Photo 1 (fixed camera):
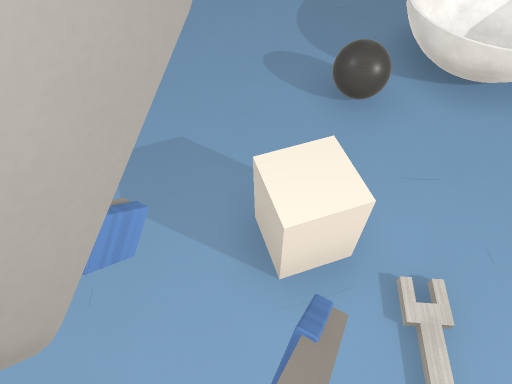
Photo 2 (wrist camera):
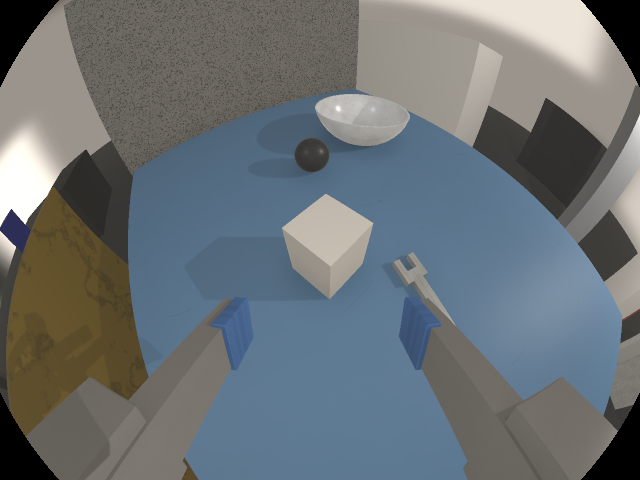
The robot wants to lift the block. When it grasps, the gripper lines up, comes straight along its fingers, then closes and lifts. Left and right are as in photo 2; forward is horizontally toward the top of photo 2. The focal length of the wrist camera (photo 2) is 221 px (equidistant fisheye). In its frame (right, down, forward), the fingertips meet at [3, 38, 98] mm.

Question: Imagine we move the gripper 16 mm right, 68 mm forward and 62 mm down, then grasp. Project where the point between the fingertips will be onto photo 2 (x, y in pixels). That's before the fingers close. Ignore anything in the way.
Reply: [343, 260]

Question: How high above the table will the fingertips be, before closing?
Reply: 61 mm

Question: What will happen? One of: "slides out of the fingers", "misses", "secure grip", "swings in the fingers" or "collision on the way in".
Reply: slides out of the fingers
